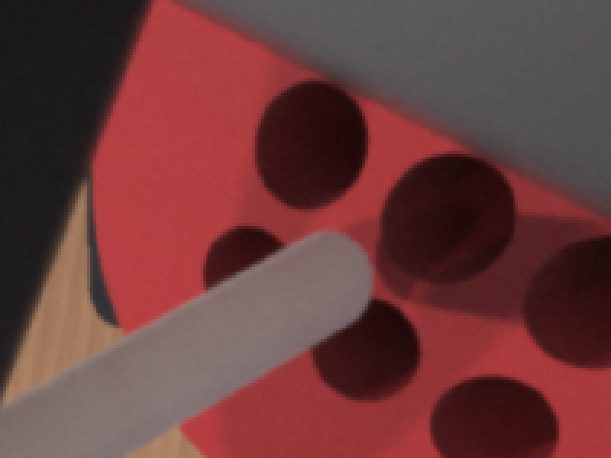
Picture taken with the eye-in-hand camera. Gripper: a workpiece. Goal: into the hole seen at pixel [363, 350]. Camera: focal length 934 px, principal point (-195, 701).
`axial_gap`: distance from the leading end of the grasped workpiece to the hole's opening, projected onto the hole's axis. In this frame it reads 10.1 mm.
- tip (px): (331, 278)
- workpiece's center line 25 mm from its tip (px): (203, 351)
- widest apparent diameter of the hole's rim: 112 px
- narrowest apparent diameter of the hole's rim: 104 px
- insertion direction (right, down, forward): [0.77, -0.57, 0.28]
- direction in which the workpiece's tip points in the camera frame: [0.83, -0.50, 0.24]
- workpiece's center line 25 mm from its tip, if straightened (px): (217, 362)
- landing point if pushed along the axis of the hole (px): (374, 247)
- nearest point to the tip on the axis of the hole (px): (323, 382)

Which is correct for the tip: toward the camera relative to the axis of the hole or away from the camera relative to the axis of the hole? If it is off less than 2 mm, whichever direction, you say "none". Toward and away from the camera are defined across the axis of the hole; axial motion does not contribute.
toward

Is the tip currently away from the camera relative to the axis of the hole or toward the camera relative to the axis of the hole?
toward

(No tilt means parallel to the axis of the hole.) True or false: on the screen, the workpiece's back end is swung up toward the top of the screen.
True

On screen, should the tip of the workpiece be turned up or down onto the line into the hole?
up

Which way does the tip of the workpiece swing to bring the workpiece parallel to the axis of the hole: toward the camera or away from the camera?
away

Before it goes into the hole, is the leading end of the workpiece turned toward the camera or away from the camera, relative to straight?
toward

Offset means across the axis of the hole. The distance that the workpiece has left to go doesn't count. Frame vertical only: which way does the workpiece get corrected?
Toward the bottom

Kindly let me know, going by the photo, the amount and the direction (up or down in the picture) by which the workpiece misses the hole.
Up, 11.3 mm
